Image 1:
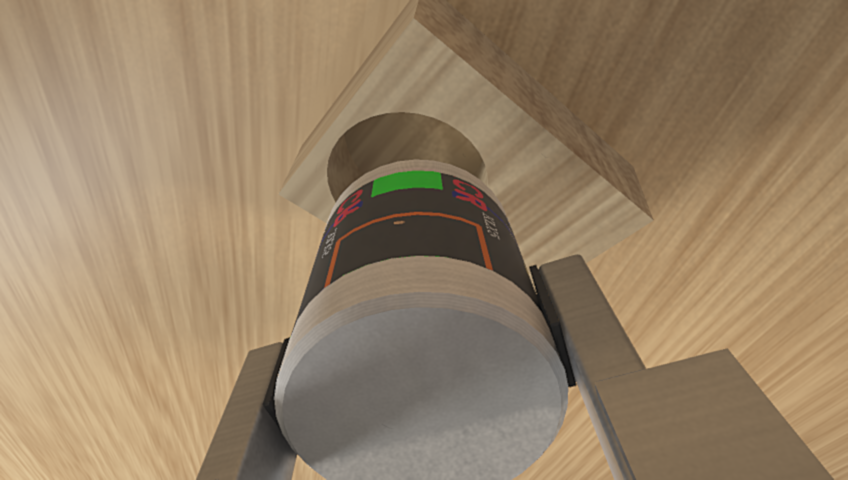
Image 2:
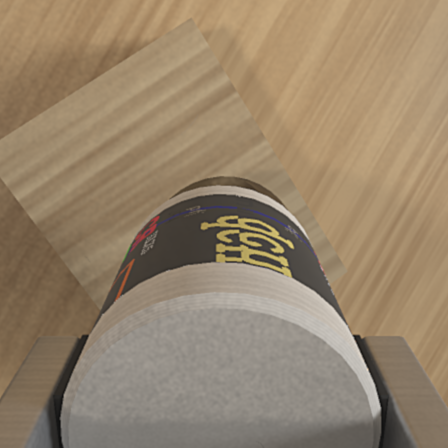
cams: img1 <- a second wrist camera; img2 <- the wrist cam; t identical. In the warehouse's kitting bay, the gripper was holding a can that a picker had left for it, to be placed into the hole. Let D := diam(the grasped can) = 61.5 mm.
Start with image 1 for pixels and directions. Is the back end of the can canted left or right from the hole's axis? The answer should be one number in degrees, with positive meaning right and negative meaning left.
4

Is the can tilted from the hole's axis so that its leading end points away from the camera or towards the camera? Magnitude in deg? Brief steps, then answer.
Leading end at x=418, y=244
50 mm back along its center line: x=420, y=345
If it were straight, that would be at x=400, y=375
The difference has a component of 27.9 px towards the camera
At about 2.22 px/mm, that's 27.9 / 2.22 = 12.6 mm
Its back end leans asin(12.6 / 50) = 15° that way, so its leading end points away from the camera
So: away, 15°

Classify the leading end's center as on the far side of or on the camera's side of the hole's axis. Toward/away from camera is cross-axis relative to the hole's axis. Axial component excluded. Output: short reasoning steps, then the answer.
Image 1: leading end at x=418, y=244, hole at x=407, y=185
Image 2: leading end at x=221, y=274, hole at x=224, y=254
Let g be the gap along the axis, d the offset away from image 1's camera, and s the offset to the right in image 1
s ≈ 7.4 mm
In image 1 it looks 18.8 mm out along the axis: 0.61 g + 0.79 d - 0.02 s = 18.8
In image 2 it looks -5.1 mm across the axis (right is positive): 0.92 d - 0.39 s = -5.1
Solving: g = 34.2 mm, d = -2.4 mm
So: camera's side

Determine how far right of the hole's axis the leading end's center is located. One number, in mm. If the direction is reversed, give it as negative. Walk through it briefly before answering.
Leading end at x=418, y=244, hole at x=407, y=185
Gap along the axis ≈ 34.5 mm
Pushed straight in, it lands at x=426, y=183
Its miss has a component of 19.2 px right
Scale that way ≈ 2.6 px/mm
Offset = 19.2 / 2.6 = 7.4 mm
So: 7.4
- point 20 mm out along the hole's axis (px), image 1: x=400, y=218
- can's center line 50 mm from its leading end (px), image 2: x=221, y=368
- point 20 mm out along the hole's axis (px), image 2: x=234, y=266
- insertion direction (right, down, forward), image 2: [-0.18, -0.12, 0.98]
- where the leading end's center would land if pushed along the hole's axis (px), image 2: x=205, y=252

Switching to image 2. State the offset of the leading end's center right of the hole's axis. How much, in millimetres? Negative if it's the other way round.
-7.7

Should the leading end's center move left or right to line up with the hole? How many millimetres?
right, 7.7 mm
